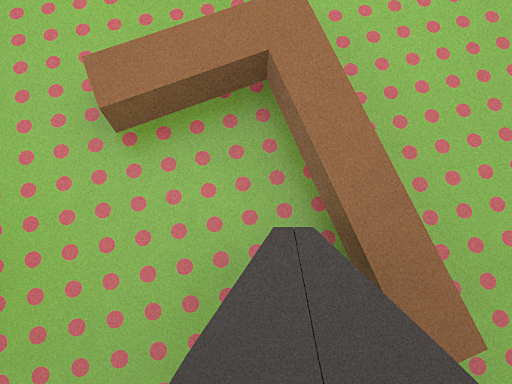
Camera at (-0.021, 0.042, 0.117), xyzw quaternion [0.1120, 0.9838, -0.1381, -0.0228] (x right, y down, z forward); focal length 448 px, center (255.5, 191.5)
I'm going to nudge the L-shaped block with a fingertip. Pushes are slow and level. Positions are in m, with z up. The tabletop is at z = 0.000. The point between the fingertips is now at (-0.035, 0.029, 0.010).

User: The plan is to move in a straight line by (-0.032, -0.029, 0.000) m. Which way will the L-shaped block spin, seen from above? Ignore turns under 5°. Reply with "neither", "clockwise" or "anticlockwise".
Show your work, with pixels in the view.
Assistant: The push goes from (291, 254) to (382, 119).
In the view, it goes mostly up.
The center of mass is at (293, 135). Projected to the push's height, it's at (294, 131).
The push's line passes right of the center of mass.
Pushing up, right of the center of mass, turns it counterclockwise.
Answer: anticlockwise
